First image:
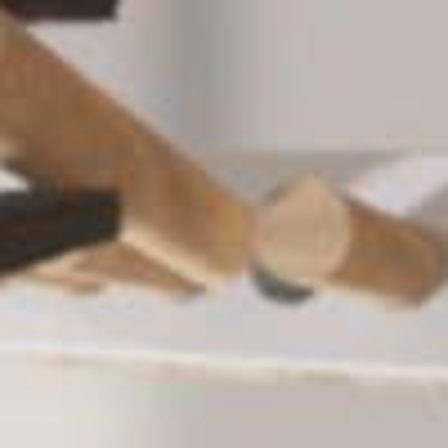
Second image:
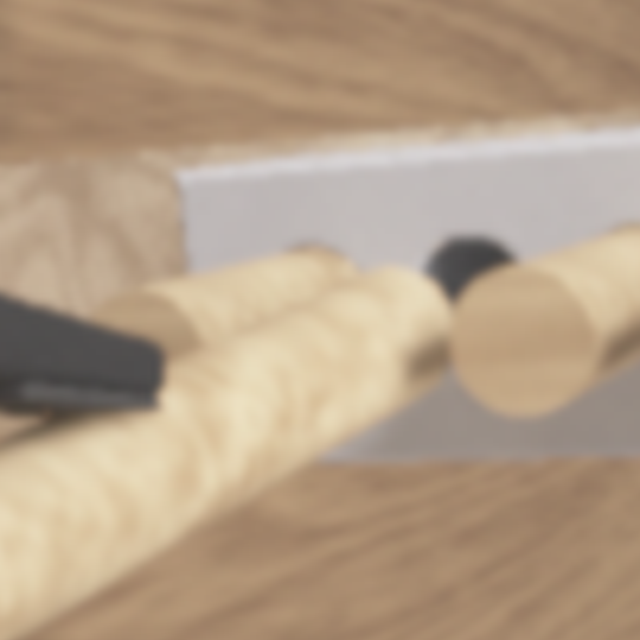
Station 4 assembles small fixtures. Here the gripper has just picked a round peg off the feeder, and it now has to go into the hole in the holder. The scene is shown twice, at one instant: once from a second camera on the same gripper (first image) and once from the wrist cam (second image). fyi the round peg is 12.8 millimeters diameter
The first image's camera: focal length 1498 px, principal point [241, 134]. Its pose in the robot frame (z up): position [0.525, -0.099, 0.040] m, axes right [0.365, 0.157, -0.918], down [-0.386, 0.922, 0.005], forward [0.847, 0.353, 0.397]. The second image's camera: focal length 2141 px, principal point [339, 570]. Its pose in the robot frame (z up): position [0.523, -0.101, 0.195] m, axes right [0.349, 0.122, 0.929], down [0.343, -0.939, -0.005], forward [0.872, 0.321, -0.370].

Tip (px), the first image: [216, 238]
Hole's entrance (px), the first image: [289, 261]
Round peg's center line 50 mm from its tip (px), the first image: [71, 140]
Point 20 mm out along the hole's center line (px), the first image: [238, 247]
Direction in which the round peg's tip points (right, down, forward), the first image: [0.30, 0.27, 0.92]
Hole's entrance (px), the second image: [470, 299]
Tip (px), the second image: [393, 333]
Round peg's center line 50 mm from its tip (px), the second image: [115, 481]
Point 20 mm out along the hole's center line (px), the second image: [407, 321]
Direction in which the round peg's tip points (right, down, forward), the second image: [0.44, -0.32, 0.84]
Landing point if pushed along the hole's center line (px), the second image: [476, 303]
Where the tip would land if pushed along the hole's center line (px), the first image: [285, 258]

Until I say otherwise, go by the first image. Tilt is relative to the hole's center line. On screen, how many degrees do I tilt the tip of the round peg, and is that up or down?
7°, up

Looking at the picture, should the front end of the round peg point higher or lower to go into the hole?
higher

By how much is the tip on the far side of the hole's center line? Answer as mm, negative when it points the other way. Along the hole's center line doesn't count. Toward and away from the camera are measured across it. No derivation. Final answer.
0.8

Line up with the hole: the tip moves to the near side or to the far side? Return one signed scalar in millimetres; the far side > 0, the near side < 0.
-0.8

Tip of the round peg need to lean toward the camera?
Yes

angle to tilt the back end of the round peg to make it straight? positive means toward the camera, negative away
-4°

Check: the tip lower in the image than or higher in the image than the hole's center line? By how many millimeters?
Higher, 0.3 mm

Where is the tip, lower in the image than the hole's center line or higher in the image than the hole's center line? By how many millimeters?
Higher, 0.3 mm
